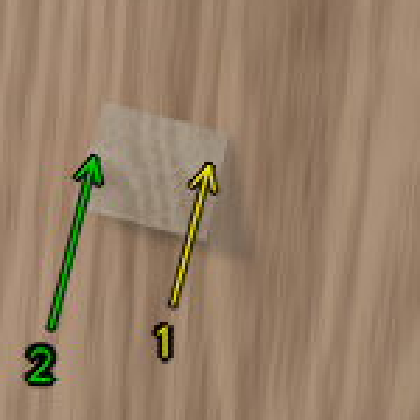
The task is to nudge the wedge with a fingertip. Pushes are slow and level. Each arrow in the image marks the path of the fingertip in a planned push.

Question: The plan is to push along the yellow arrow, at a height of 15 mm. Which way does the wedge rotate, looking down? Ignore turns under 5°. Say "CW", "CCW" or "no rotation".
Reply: CCW
